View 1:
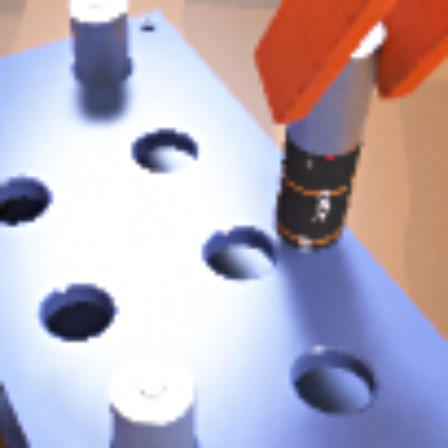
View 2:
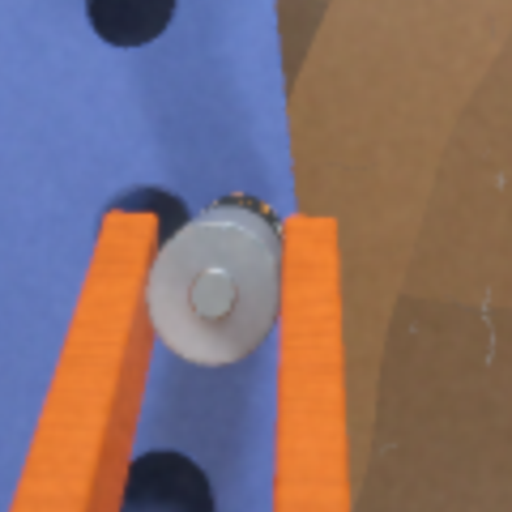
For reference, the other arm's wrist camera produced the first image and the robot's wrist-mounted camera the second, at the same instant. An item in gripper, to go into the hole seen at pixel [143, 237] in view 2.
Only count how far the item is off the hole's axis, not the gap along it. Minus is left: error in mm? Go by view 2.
14.7 mm
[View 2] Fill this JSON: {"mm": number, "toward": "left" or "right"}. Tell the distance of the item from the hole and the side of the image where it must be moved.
{"mm": 14.7, "toward": "left"}
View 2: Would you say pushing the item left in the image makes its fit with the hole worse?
No
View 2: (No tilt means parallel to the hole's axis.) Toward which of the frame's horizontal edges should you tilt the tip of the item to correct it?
Toward the bottom edge
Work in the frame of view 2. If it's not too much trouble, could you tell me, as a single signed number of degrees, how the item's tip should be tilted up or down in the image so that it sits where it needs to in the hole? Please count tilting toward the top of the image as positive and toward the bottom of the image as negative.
-5°
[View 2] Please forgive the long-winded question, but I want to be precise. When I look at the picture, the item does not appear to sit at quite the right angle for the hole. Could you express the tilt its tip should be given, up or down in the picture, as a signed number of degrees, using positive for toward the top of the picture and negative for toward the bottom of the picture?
-5°
